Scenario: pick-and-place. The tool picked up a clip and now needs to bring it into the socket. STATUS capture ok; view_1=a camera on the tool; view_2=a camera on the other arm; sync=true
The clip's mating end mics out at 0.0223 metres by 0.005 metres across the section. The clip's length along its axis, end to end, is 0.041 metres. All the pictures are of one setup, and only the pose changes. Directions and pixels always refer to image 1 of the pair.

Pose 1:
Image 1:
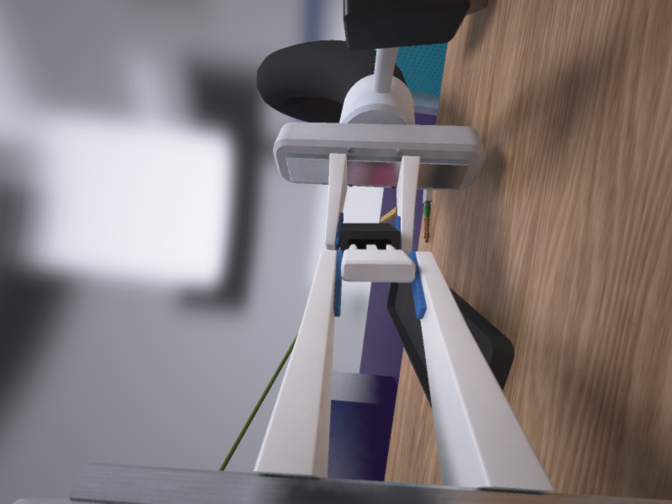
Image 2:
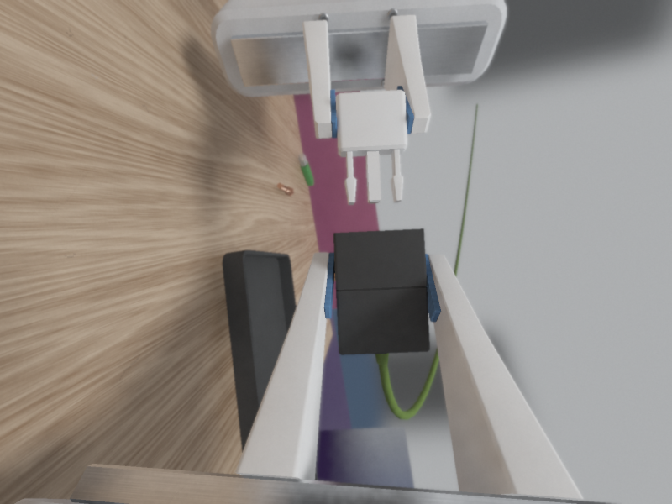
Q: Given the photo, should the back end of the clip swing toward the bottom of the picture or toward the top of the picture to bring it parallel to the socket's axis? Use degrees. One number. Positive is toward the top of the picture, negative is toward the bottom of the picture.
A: 0

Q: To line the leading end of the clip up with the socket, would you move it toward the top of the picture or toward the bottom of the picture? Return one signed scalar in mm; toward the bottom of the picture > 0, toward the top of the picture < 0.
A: -0.4

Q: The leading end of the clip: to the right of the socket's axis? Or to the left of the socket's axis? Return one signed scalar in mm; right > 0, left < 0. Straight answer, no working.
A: 0.0

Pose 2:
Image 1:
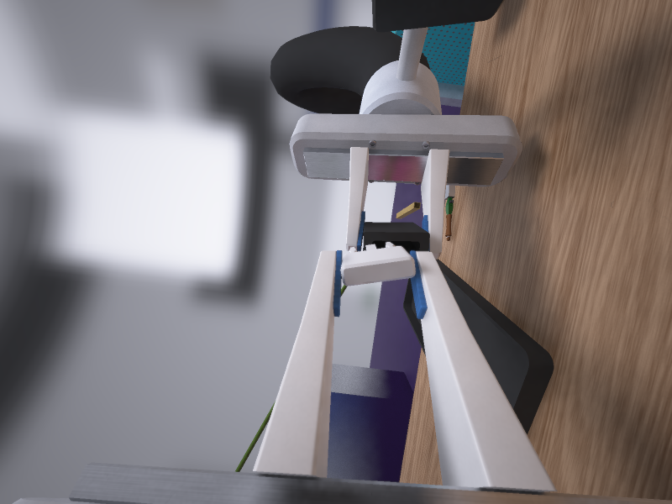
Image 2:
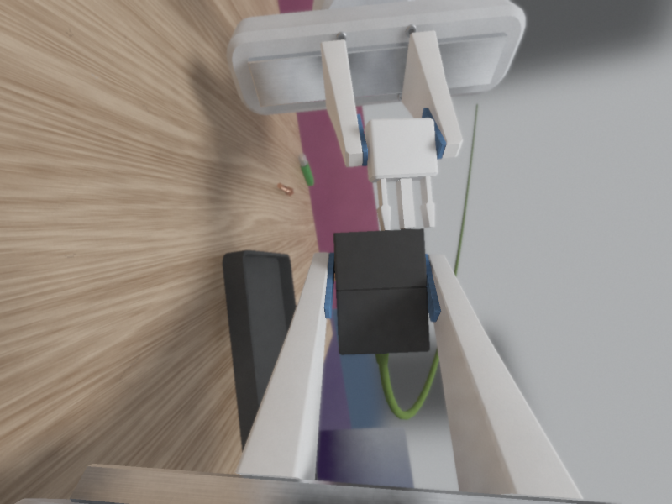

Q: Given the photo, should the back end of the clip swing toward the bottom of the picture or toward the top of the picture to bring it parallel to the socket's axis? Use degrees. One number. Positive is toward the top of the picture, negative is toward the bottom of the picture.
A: -1

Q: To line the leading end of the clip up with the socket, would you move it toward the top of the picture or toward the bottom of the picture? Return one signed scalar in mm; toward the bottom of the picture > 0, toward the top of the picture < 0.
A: -1.2

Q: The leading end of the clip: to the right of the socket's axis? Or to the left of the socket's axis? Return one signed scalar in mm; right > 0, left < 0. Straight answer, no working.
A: -12.4

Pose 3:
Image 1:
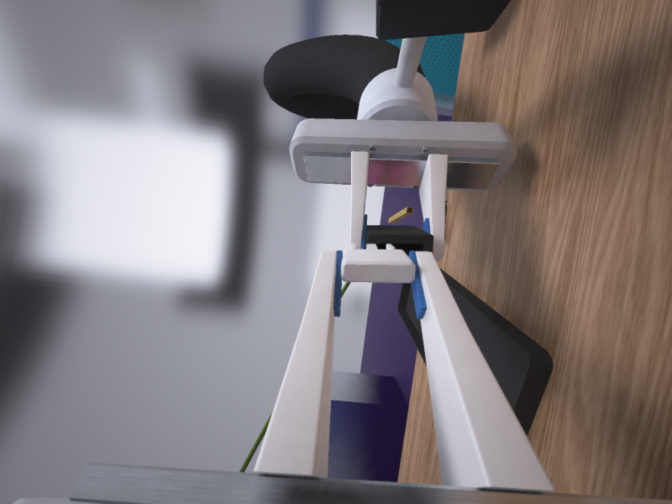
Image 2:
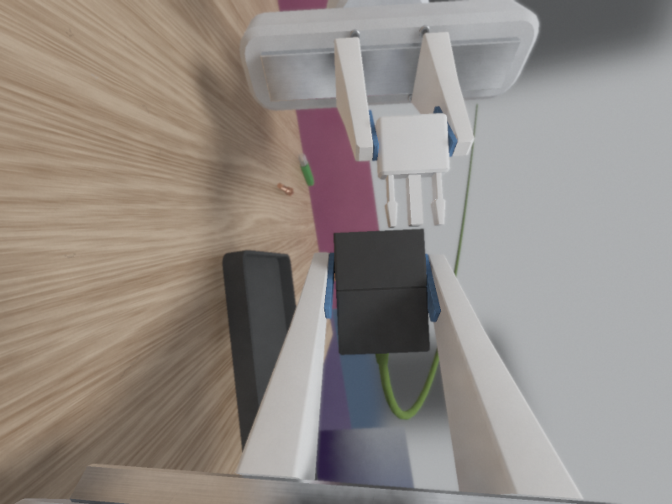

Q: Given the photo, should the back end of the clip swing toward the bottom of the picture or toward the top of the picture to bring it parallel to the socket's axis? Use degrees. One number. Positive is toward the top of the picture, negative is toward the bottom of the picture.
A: 1

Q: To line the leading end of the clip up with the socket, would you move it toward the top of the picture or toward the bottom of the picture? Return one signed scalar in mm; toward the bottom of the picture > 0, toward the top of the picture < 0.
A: 0.6

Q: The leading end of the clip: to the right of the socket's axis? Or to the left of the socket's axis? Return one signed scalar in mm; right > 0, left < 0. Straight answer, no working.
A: -15.0

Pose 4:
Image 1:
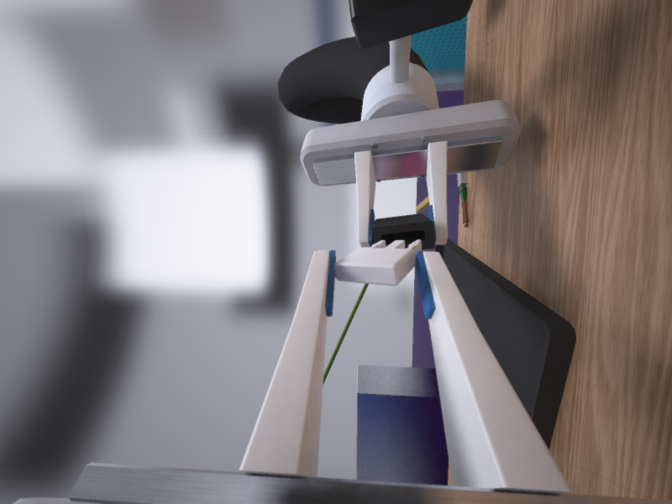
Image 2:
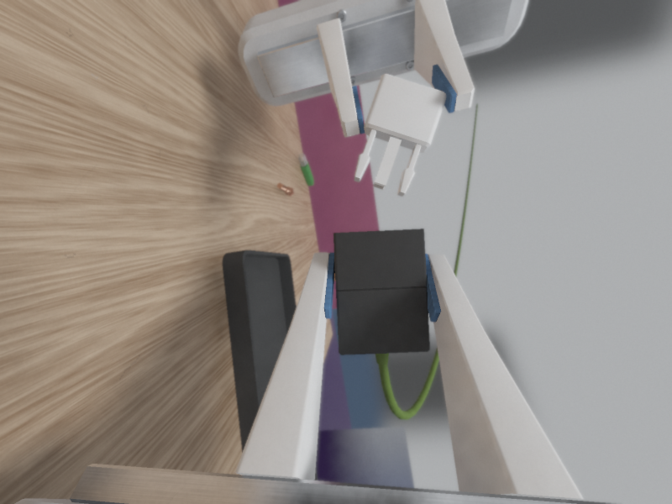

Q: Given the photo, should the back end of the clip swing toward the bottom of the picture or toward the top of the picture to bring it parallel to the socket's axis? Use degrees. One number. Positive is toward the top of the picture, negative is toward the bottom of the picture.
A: 5

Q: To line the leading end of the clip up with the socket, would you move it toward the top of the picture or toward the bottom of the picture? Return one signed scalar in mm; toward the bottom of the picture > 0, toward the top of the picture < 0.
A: -0.4

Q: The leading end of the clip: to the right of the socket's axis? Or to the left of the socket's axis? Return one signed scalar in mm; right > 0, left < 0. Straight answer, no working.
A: -1.9
